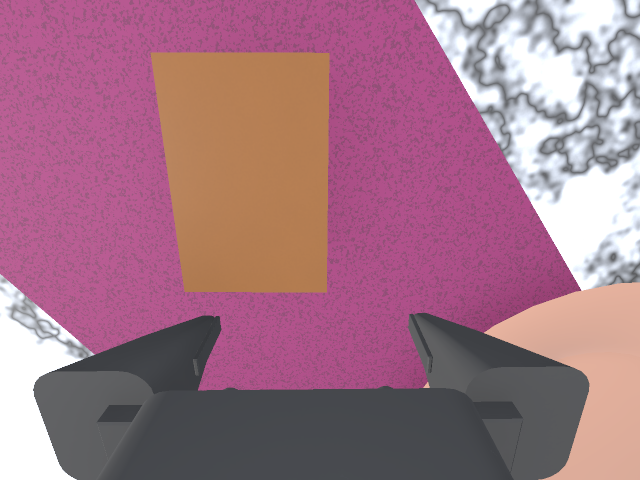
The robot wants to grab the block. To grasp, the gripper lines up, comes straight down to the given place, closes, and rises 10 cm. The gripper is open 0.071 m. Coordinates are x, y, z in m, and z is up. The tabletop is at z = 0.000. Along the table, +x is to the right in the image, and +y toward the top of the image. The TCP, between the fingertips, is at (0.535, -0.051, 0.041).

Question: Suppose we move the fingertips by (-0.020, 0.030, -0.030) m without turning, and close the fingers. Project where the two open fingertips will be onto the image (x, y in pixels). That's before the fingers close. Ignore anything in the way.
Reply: (187, 224) and (351, 222)

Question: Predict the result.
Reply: It's held firmly, and lifts cleanly.
